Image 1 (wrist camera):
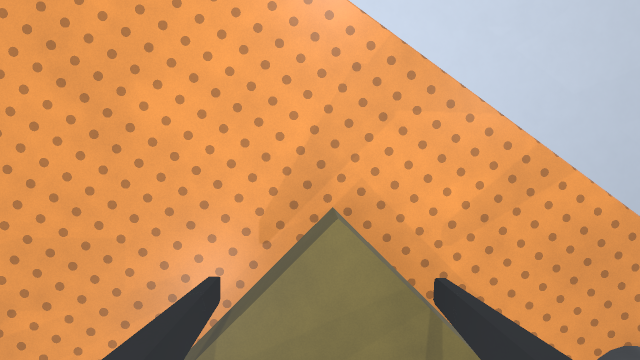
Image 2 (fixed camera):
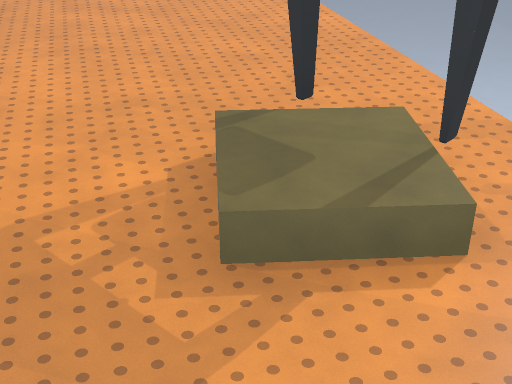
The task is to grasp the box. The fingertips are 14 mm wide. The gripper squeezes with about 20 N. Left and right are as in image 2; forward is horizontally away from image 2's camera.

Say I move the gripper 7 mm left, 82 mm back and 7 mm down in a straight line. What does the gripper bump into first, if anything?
The box
